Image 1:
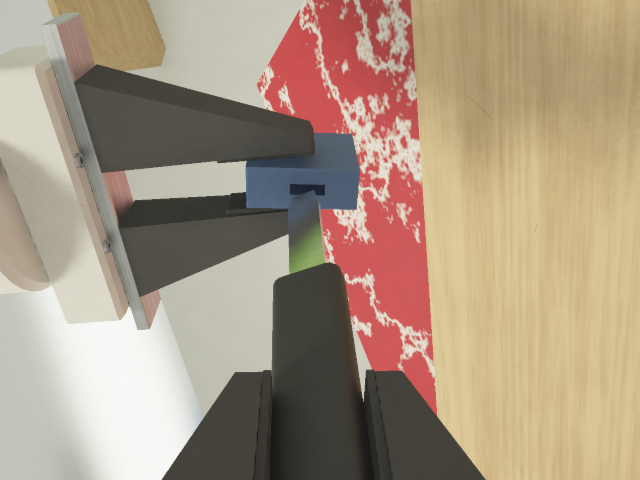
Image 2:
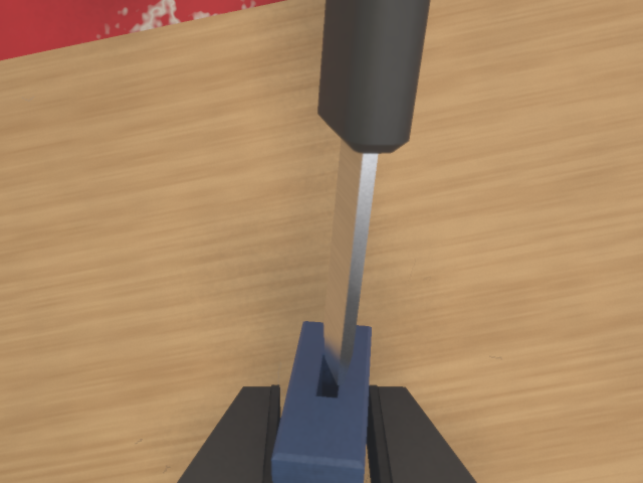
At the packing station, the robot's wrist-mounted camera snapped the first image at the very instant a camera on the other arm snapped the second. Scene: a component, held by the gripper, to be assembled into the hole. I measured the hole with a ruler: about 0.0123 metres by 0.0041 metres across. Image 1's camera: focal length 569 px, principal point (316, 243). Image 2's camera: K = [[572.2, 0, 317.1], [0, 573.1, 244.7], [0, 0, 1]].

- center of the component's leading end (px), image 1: (303, 195)
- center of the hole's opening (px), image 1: (307, 190)
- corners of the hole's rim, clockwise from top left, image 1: (289, 184), (325, 185), (324, 195), (289, 195)
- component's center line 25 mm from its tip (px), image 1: (305, 235)
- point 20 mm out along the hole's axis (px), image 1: (308, 218)
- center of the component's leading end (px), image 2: (333, 371)
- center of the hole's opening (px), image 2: (329, 374)
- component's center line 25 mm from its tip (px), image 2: (346, 258)
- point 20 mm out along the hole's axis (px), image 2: (332, 289)
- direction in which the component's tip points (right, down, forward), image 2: [-0.07, 0.88, 0.46]
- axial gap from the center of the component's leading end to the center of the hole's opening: 2.2 mm
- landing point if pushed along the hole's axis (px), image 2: (333, 379)
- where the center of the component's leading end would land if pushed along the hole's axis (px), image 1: (303, 192)
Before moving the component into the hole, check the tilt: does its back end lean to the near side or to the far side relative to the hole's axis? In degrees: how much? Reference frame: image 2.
far side, 1 degree
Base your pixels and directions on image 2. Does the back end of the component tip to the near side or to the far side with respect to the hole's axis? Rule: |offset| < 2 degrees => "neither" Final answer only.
neither
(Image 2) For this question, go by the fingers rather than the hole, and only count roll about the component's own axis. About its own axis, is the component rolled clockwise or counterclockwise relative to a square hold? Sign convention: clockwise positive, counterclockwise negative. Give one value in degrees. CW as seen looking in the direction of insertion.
-20
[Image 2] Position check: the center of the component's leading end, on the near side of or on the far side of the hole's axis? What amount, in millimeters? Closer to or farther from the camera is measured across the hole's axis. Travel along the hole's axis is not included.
near side, 1.5 mm
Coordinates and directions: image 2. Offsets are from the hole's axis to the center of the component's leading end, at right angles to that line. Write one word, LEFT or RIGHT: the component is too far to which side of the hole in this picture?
RIGHT
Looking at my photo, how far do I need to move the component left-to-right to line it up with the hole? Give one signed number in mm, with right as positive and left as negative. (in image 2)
-0.8 mm
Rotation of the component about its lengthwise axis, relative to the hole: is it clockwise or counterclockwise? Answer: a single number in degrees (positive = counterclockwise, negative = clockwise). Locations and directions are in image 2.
22
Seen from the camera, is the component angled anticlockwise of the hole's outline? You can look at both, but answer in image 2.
Yes
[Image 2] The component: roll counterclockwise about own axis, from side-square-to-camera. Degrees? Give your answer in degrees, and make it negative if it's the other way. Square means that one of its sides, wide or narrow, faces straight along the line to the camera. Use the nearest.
21
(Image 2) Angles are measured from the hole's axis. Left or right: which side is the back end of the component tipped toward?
Right
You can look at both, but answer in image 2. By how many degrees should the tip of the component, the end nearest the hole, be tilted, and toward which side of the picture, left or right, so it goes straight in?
3° to the right
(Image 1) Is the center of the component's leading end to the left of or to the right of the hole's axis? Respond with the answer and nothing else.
left
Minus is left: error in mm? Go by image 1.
-1.5 mm
